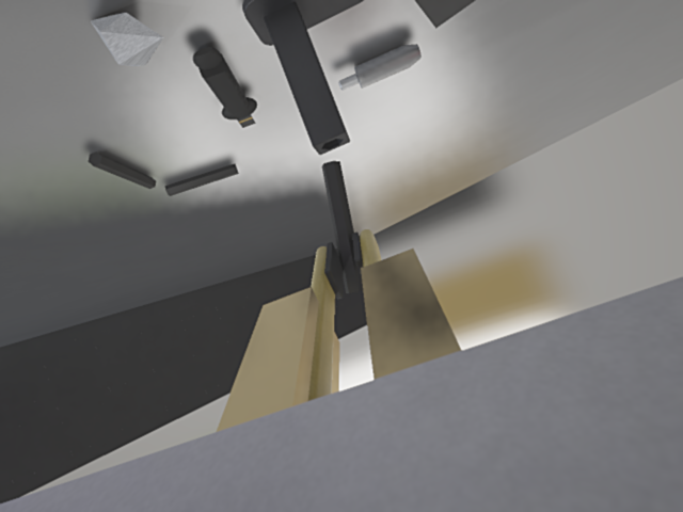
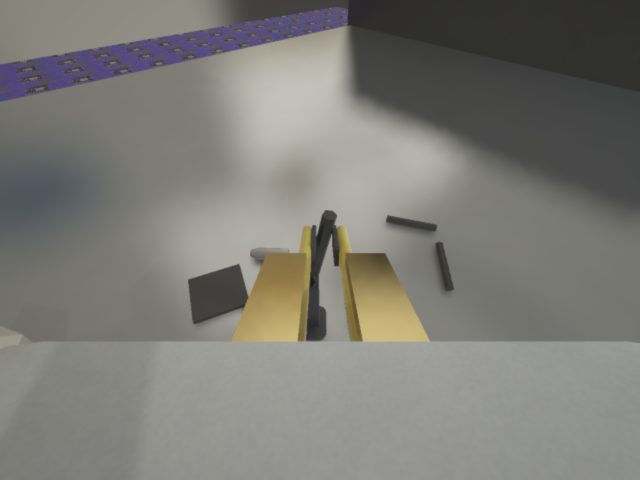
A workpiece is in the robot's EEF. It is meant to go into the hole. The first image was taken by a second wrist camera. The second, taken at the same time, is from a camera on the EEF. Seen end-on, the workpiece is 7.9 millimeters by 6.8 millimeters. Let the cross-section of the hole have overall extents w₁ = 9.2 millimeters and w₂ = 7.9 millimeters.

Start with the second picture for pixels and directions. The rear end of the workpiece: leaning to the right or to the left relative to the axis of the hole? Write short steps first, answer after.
Tip at (313, 272)
50 mm back along its center line: (329, 216)
If it were straight, that would be at (312, 215)
The difference has a component of 17.1 px to the right
At about 1.99 px/mm, that's 17.1 / 1.99 = 8.6 mm
Its rear end leans asin(8.6 / 50) = 10° that way, so its tip points to the left
Answer: Right
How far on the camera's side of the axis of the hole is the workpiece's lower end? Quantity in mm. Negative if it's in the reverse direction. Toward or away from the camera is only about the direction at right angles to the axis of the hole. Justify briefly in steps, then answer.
The second picture: tip at (313, 272), hole at (308, 281)
The first picture: tip at (330, 163), hole at (332, 144)
Let g be the gap along the axis, d the offset away from the second picture's camera, and s the offset to the right in the second picture
s ≈ 3.7 mm
In the second picture it looks 5.5 mm out along the axis: 0.54 g + 0.84 d - 0.02 s = 5.5
In the first picture it looks 6.6 mm out along the axis: 0.94 g + 0.34 d + 0.04 s = 6.6
Solving: g = 5.8 mm, d = 2.9 mm
Answer: -2.9
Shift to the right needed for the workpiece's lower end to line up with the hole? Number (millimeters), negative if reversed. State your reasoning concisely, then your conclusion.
Tip at (313, 272), hole at (308, 281)
Gap along the axis ≈ 5.9 mm
Pushed straight in, it lands at (313, 277)
Its miss has a component of 5.6 px to the right
Scale that way ≈ 1.54 px/mm
Offset = 5.6 / 1.54 = 3.6 mm
Answer: -3.6
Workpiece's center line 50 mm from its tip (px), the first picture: (355, 288)
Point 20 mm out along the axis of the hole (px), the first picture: (350, 191)
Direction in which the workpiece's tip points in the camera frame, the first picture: [-0.19, -0.98, 0.05]
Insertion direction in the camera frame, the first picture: [-0.35, -0.93, 0.07]
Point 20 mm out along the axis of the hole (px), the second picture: (307, 263)
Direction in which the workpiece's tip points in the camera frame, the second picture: [-0.17, 0.65, 0.74]
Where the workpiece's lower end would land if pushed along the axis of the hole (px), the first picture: (325, 150)
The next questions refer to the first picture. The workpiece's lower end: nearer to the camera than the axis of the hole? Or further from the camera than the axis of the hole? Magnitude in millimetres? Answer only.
Further, 3.2 mm
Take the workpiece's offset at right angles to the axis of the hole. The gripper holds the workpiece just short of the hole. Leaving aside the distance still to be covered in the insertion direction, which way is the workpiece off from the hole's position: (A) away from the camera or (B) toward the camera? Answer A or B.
A
